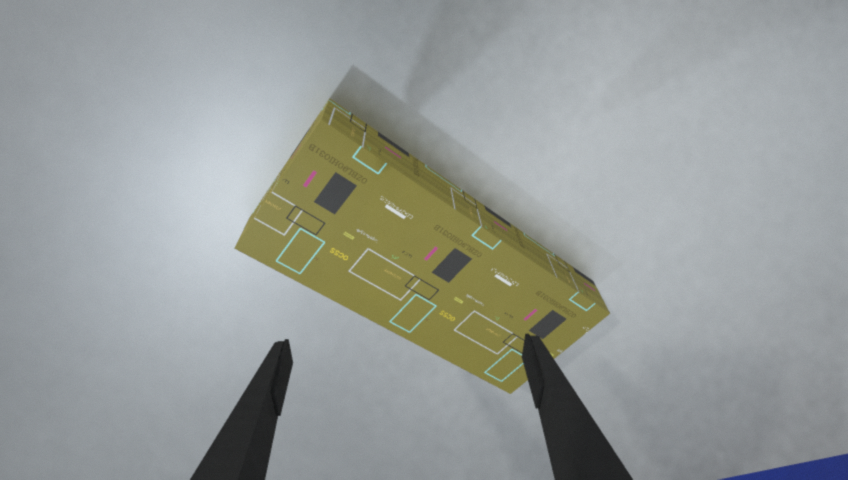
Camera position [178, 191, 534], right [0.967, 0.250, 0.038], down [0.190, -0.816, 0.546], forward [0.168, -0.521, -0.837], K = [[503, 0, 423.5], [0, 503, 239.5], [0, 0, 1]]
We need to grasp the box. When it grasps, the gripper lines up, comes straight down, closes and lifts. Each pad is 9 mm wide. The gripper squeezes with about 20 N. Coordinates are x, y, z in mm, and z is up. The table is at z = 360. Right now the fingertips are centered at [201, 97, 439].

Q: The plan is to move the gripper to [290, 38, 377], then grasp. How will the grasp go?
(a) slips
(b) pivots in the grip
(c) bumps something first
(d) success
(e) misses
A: c

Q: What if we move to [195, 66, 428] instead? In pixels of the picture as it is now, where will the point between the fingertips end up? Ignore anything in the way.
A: [366, 389]

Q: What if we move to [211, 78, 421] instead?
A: [423, 354]

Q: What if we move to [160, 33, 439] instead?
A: [234, 470]

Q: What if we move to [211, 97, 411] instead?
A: [438, 287]

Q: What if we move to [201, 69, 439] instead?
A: [385, 416]

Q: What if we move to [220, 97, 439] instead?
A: [474, 358]

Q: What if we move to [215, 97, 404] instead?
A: [447, 276]
